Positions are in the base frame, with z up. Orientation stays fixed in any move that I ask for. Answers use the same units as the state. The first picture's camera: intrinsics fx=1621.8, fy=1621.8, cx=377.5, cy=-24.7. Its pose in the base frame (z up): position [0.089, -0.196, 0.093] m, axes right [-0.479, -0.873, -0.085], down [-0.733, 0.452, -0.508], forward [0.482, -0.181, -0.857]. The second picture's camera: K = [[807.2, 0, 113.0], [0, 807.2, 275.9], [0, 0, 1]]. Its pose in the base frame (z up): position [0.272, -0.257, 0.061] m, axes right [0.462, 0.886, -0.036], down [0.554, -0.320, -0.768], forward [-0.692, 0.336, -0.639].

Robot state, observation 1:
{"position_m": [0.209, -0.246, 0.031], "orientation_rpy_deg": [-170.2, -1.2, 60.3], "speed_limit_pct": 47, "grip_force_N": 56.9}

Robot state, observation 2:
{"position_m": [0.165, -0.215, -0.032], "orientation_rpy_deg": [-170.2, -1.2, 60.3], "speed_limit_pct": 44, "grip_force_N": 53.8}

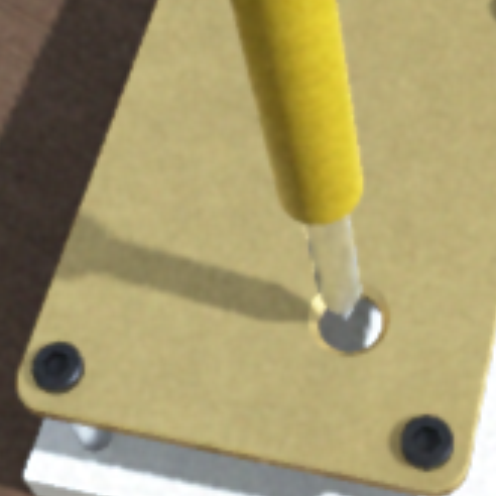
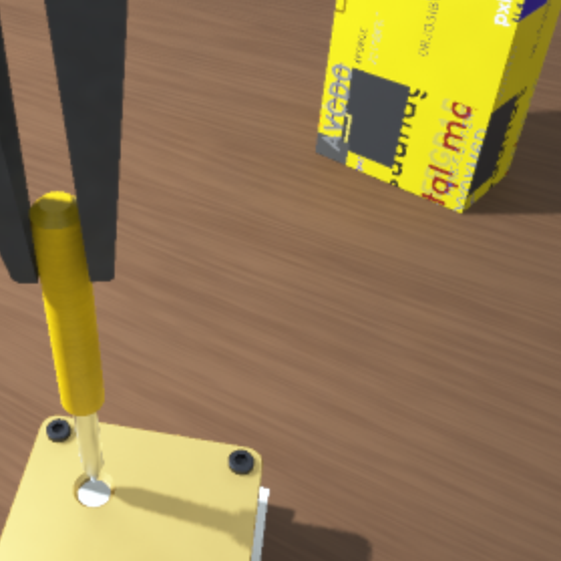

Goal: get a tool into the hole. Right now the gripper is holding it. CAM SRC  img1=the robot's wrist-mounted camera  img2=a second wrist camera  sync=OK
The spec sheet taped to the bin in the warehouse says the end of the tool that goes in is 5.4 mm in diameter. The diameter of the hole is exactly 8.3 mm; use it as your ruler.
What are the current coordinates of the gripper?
[0.165, -0.215, -0.032]
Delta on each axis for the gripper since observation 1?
[-0.044, 0.031, -0.063]
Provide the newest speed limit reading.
44%
